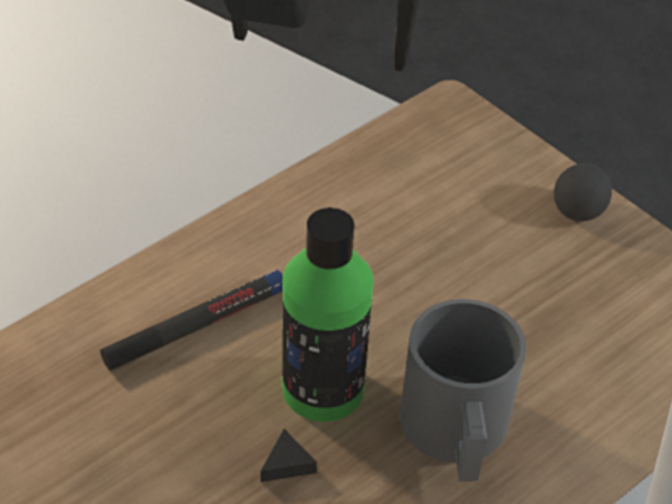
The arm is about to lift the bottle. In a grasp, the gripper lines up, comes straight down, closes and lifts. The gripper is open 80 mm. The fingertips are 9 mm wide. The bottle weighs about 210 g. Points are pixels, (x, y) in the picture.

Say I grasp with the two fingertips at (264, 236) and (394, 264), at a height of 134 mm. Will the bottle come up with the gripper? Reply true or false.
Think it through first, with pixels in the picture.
Way in: clear.
The fingers overlap it by 21 mm from their tips.
Width at the pads: 27 mm
Once gripped, the pads press on it head-on.
Weight: about 210 g
Center of mass: (326, 326), 1 mm horizontally from the middle of where it's gripped
The pads can hold that.
Answer: true
